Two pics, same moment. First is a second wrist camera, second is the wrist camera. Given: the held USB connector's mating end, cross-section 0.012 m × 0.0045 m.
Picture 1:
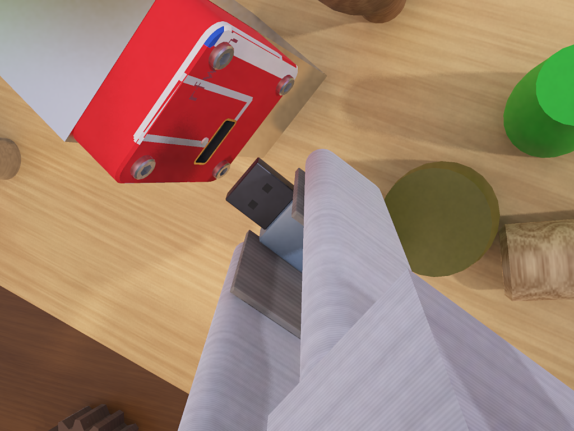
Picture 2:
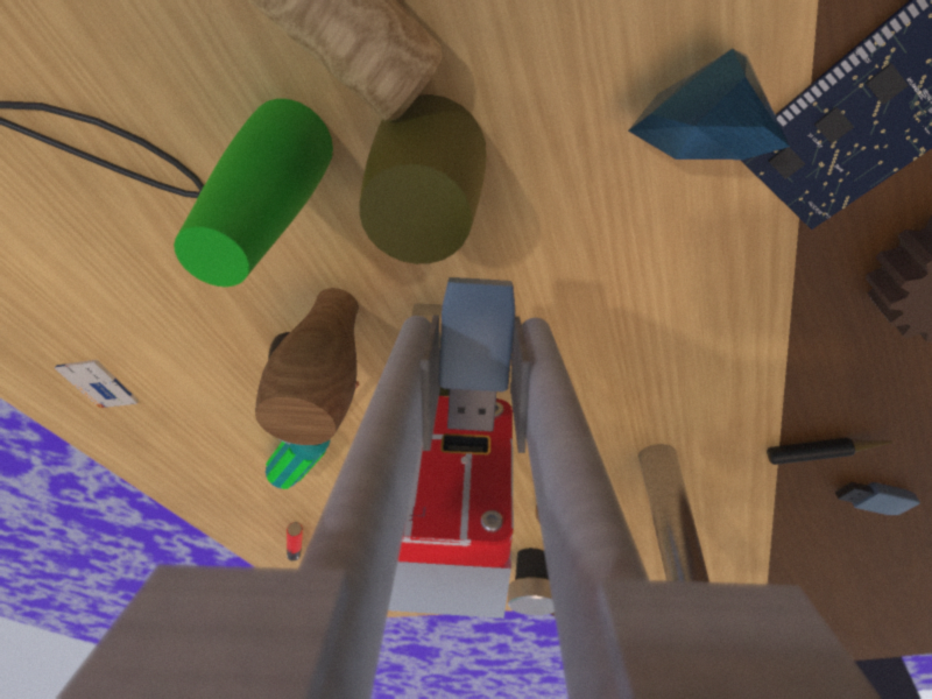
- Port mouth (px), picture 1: (215, 142)
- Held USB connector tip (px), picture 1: (241, 178)
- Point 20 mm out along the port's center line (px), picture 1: (274, 197)
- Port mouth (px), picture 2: (465, 444)
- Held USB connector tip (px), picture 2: (470, 426)
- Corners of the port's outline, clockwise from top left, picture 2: (444, 435), (488, 437), (488, 453), (442, 450)
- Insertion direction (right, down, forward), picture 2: [0.01, 0.71, 0.71]
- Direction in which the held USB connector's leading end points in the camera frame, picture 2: [-0.06, 0.95, 0.32]
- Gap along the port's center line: 12 mm
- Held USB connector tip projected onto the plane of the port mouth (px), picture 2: (470, 451)
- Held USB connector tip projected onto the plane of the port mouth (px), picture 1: (207, 145)

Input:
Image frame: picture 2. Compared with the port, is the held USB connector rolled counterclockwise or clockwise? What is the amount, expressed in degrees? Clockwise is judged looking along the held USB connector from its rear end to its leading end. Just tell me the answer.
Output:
2° counterclockwise

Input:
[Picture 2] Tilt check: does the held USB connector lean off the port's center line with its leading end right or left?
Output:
Left

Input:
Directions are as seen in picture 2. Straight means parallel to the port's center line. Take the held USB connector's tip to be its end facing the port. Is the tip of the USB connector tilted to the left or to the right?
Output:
The tip is tilted to the left.

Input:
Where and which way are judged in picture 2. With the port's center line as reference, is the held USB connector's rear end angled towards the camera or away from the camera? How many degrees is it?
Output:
26° away

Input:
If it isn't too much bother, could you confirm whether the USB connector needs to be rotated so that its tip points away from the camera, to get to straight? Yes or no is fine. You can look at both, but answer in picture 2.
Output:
Yes

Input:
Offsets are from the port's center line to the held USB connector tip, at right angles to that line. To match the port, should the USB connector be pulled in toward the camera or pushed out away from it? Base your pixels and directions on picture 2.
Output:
Pushed out

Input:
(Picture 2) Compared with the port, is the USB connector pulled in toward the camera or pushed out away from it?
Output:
Pulled in

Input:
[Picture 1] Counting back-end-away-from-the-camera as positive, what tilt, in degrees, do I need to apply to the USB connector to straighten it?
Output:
-26 degrees

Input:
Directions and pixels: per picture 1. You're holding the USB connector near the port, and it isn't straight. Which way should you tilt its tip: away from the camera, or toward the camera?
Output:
away
